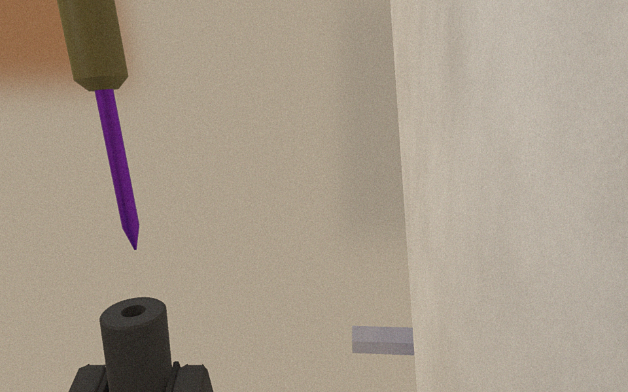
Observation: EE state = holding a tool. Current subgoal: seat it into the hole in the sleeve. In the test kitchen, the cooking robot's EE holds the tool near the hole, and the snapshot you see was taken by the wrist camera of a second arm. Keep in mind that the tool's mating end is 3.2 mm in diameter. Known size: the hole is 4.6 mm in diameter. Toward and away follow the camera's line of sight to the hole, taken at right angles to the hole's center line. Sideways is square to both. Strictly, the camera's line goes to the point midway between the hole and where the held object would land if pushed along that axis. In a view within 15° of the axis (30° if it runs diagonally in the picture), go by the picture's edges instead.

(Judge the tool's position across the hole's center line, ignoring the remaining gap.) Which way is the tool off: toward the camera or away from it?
Away from the camera, 2 mm.
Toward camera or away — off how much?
2 mm away from the camera.
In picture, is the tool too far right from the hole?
Yes
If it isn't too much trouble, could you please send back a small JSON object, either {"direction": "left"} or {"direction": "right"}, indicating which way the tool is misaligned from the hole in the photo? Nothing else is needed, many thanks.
{"direction": "right"}
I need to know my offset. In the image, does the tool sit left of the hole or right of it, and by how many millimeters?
Right of it, 2 mm
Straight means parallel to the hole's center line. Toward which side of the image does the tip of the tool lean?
Right
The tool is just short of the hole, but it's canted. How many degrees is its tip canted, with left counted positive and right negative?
-4°
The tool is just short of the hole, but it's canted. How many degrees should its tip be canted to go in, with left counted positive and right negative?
+4°
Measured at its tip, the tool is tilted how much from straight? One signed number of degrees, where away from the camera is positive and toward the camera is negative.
-5°
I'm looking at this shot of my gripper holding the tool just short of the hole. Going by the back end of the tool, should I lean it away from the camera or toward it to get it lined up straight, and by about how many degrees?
Toward the camera, 5°
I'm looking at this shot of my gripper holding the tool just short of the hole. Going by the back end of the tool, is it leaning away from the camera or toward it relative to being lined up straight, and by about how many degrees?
Away from the camera, 5°
